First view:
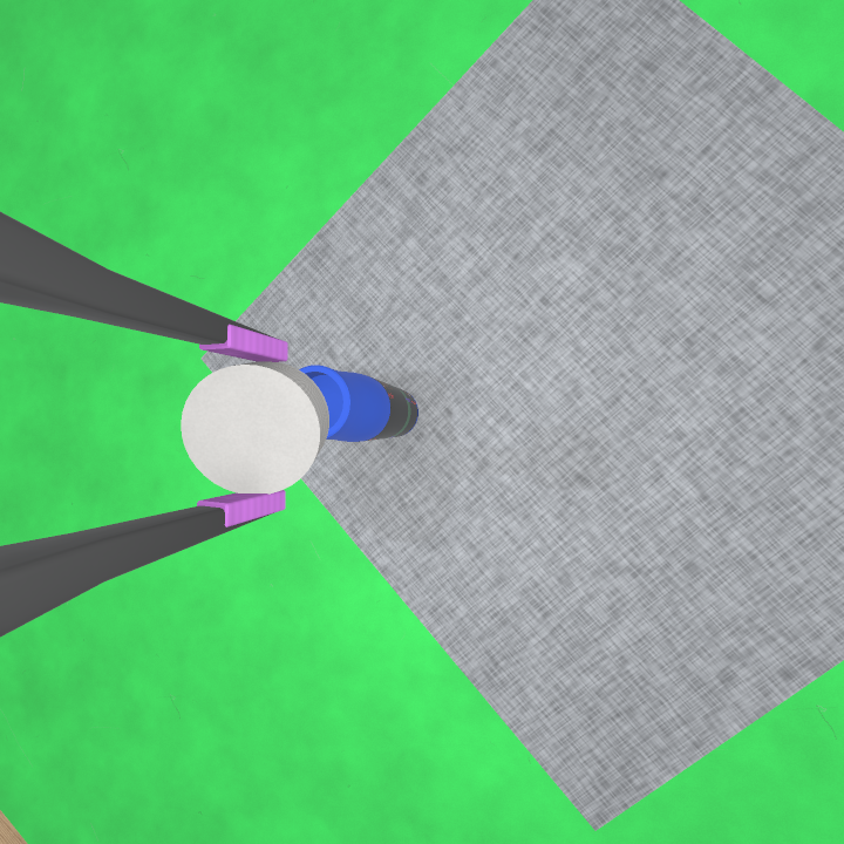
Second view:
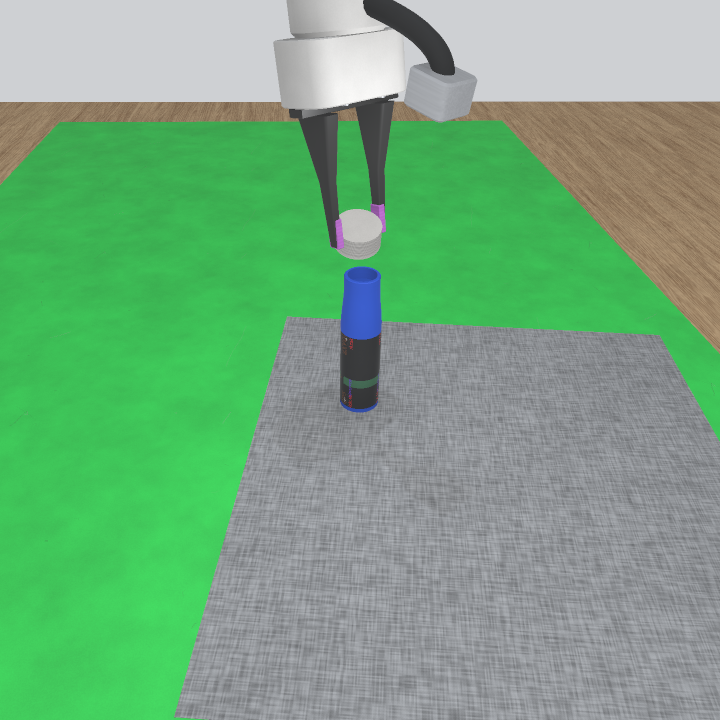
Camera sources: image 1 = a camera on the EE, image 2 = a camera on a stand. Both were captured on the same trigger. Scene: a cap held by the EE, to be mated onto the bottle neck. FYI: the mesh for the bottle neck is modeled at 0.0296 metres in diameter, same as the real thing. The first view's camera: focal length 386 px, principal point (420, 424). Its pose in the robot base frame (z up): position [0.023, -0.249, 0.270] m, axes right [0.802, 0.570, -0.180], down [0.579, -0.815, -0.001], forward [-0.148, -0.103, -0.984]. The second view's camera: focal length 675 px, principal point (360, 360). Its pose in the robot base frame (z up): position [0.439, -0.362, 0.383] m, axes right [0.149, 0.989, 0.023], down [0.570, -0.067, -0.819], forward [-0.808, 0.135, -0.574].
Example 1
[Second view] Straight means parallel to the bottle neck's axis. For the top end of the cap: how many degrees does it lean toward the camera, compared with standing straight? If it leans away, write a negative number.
+19.5°
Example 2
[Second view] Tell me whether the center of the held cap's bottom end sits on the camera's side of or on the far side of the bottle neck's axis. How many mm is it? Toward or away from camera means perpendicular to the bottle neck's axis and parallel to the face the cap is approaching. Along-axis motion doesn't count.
Camera's side, 4.9 mm
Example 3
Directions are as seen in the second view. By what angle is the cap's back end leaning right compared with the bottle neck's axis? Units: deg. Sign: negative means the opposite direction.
1.7
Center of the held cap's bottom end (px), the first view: (271, 418)
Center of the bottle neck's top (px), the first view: (313, 402)
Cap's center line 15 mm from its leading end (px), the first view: (255, 429)
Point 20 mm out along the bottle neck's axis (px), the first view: (287, 399)
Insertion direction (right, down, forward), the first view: [0.18, 0.00, 0.98]
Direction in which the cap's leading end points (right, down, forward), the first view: [-0.08, -0.21, 0.97]
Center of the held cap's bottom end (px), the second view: (357, 242)
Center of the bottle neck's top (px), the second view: (362, 274)
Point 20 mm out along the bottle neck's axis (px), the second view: (363, 251)
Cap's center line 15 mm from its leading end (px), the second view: (358, 228)
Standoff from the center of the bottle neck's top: 29.9 mm
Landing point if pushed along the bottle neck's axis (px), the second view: (356, 277)
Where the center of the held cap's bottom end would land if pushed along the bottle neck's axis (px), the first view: (314, 420)
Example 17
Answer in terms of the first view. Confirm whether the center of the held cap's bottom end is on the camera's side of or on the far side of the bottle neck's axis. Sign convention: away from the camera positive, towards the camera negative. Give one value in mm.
-0.6
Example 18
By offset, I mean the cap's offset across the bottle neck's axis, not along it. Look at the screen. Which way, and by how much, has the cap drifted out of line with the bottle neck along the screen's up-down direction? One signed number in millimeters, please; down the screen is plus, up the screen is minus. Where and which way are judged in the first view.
+6.8 mm
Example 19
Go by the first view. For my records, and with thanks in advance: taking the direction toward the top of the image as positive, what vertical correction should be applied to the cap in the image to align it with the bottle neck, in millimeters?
+6.8 mm
